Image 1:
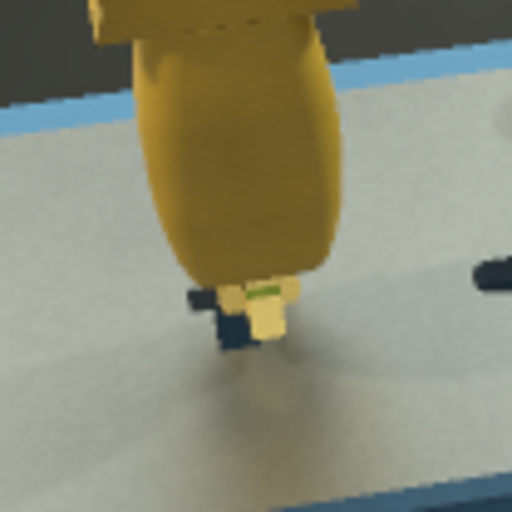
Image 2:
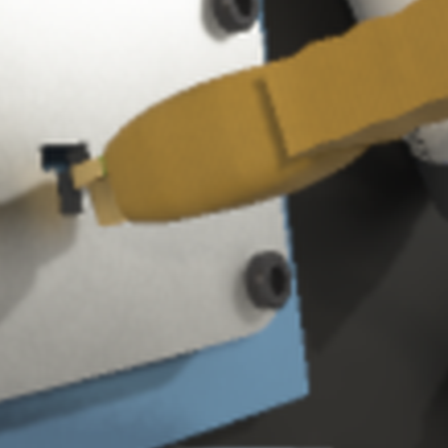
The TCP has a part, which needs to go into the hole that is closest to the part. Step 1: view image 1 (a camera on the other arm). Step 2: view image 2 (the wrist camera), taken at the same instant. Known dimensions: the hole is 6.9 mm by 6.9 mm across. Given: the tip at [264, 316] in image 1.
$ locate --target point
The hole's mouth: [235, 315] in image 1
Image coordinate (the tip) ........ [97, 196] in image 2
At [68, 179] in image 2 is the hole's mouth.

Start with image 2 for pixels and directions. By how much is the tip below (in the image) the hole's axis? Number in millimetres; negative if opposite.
+2
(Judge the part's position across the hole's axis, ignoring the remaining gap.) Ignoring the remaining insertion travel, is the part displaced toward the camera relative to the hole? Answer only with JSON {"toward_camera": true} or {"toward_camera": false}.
{"toward_camera": false}
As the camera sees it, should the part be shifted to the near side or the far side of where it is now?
the near side
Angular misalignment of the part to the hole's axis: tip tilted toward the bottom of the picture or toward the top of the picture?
Down
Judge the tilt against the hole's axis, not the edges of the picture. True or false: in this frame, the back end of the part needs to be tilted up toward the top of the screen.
False
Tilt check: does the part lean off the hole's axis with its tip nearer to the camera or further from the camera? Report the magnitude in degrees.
0.2° further
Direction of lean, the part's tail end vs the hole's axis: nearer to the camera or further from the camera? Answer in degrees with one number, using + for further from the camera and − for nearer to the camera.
-0.2
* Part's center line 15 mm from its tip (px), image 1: [242, 154]
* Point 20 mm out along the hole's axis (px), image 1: [211, 130]
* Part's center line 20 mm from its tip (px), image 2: [260, 133]
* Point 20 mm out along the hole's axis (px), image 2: [238, 157]
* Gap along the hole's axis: 2 mm
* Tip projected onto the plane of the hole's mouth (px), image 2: [85, 198]
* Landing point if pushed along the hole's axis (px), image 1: [265, 330]
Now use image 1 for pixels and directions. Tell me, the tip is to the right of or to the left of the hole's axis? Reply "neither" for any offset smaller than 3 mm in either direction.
neither
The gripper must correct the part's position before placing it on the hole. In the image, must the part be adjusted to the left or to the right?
To the left
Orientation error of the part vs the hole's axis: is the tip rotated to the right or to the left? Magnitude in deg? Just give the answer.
0.7° right
